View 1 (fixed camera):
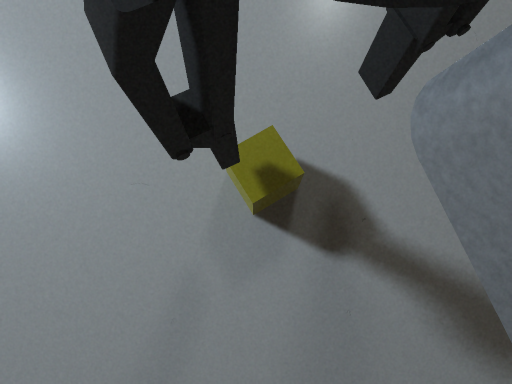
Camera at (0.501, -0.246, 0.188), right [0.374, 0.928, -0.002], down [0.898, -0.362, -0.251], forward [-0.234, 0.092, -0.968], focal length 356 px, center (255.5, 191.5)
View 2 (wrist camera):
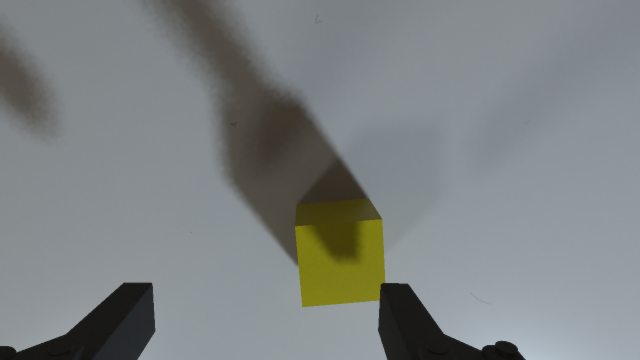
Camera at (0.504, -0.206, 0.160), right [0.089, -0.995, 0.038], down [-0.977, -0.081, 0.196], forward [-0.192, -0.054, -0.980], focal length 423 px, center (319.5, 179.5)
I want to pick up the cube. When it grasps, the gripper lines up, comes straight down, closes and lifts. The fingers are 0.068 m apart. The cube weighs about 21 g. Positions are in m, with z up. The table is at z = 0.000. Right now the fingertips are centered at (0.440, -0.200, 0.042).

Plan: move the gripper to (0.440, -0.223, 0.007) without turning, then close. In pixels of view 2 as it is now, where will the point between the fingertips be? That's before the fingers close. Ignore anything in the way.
(334, 267)

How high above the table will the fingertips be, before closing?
0.007 m

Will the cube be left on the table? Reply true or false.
false
